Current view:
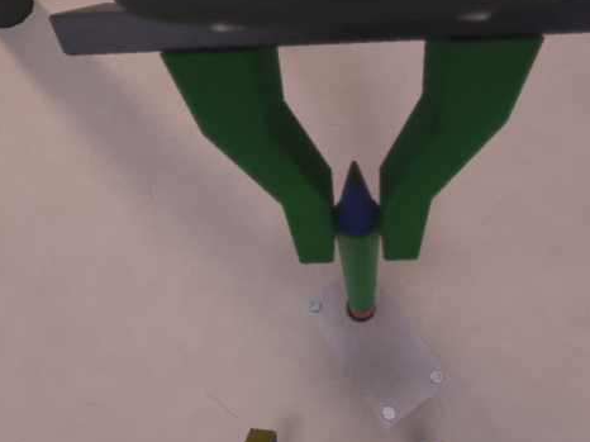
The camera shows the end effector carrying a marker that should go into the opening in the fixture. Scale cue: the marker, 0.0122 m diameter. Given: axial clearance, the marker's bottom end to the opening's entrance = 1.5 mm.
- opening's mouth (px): (360, 308)
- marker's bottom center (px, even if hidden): (362, 306)
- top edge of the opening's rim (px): (360, 294)
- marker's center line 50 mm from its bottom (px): (360, 278)
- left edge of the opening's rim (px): (347, 308)
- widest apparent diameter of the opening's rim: 27 px
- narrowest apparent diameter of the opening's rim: 27 px
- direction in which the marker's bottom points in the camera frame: [0.03, 0.28, 0.96]
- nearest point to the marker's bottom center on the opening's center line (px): (360, 307)

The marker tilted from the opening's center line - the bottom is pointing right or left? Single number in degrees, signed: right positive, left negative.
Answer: 0

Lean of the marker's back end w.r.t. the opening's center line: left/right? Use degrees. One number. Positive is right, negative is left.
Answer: 0
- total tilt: 0 deg
